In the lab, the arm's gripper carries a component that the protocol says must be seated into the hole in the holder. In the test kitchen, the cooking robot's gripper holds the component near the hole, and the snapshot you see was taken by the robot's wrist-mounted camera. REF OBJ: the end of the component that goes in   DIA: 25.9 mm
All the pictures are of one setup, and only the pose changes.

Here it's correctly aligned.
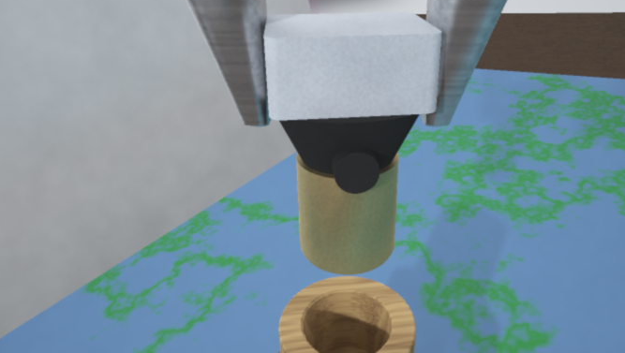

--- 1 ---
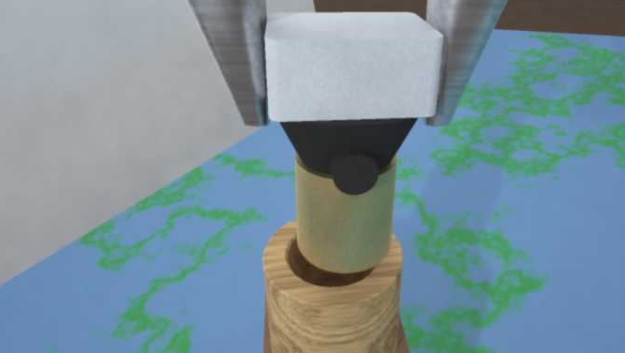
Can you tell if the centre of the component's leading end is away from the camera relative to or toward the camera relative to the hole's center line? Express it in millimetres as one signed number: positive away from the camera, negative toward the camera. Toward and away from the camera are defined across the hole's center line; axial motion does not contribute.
-4

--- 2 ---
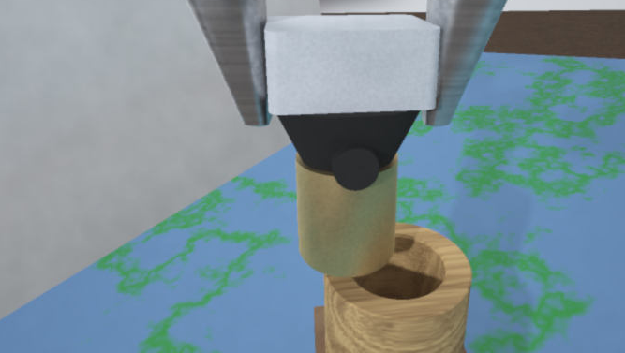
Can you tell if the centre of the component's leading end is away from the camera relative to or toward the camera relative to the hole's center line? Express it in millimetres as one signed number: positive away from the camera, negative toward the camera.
-1

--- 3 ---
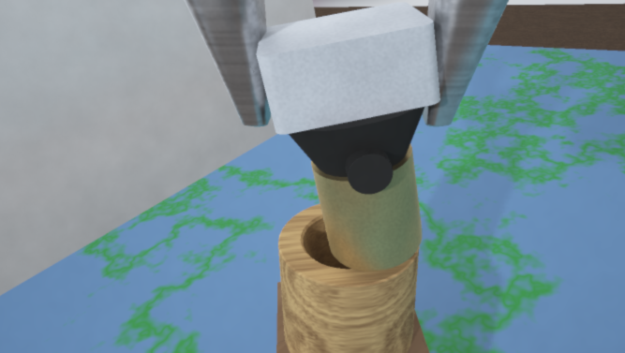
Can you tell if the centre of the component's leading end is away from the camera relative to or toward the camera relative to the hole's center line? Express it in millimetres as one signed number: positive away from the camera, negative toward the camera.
-4

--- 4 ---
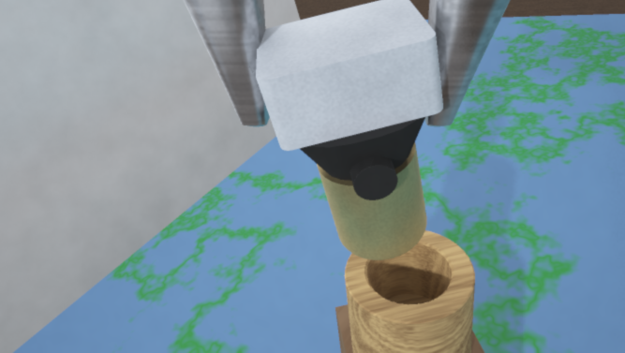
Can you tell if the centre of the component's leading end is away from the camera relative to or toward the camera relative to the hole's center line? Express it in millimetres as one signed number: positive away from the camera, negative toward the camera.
-4

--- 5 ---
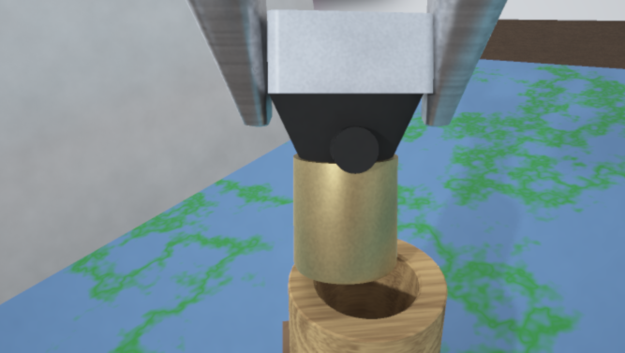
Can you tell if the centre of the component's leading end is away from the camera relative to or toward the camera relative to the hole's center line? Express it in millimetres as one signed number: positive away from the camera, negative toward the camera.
0

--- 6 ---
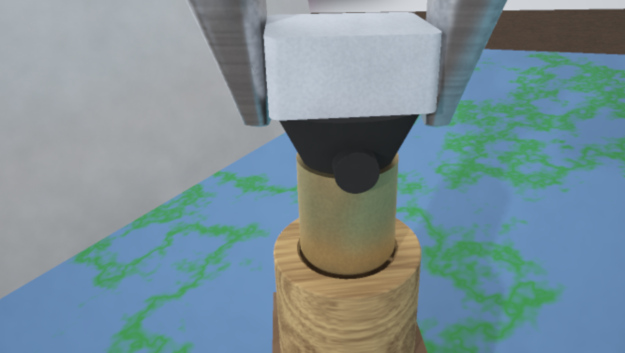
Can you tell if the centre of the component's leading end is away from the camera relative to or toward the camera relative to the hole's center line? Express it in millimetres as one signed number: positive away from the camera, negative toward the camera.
0

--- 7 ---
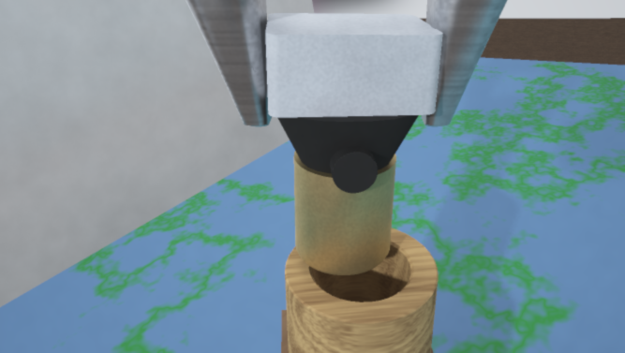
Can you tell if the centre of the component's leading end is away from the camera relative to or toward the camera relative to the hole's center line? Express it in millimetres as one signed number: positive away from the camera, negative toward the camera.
+5
